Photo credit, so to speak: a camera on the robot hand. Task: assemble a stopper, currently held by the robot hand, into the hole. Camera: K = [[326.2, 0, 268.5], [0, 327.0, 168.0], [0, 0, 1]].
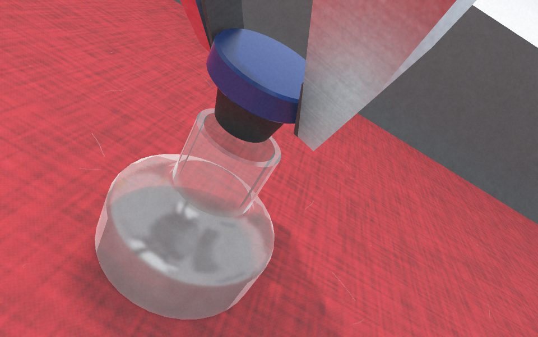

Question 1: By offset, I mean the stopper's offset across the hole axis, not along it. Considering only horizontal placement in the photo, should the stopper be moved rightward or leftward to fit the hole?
It should be moved rightward.

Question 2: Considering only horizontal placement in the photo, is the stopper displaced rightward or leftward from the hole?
It's displaced leftward.

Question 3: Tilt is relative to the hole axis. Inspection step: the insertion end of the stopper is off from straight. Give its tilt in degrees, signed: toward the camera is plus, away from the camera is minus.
-9°

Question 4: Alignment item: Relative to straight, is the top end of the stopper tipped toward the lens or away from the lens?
The top end is tipped 9° toward the lens.

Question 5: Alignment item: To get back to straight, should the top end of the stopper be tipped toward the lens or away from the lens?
The top end should be tipped 9° away from the lens.

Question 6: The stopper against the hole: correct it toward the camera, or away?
toward the camera

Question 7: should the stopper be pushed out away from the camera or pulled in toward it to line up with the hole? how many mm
pulled in toward the camera, 5 mm
